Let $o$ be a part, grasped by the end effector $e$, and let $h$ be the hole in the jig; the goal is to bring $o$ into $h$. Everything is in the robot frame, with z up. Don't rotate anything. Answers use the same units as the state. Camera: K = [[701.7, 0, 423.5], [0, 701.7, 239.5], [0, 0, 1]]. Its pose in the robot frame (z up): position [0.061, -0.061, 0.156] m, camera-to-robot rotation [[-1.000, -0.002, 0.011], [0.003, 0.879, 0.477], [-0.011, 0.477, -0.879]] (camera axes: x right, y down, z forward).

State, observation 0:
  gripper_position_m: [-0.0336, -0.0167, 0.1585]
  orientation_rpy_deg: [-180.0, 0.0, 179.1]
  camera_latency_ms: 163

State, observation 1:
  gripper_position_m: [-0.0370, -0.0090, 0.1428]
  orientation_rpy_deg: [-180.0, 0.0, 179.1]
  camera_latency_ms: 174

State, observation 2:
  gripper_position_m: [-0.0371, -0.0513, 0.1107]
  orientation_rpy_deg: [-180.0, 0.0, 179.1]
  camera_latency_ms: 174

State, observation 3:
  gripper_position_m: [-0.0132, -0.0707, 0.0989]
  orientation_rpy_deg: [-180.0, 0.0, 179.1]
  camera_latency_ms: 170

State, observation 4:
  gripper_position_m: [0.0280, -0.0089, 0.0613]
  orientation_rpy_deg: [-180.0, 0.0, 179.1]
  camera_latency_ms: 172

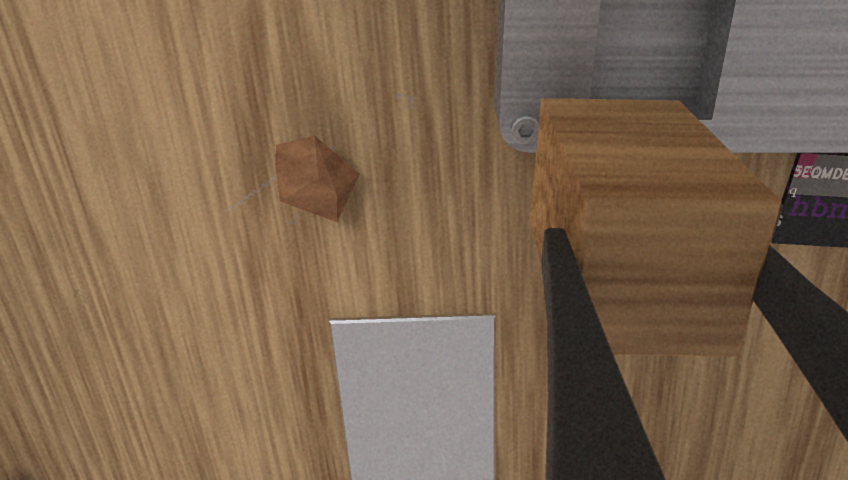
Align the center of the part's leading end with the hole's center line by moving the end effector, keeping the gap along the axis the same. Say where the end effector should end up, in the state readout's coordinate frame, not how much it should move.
[0.0151, -0.0258, 0.0613]
